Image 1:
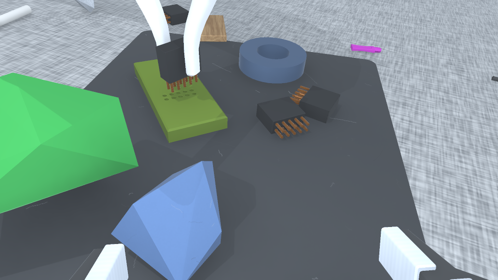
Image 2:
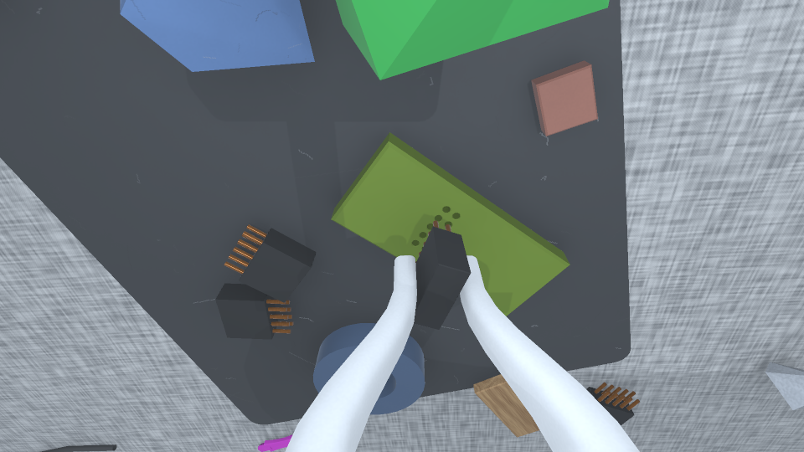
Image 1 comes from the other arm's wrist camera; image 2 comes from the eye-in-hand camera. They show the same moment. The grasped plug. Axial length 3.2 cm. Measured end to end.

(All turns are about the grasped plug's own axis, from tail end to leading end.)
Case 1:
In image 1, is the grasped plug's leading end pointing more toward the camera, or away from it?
Away

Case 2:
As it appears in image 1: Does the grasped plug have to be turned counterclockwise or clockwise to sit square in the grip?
Counterclockwise

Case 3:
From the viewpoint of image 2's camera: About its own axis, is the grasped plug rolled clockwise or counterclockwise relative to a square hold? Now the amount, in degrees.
20° clockwise
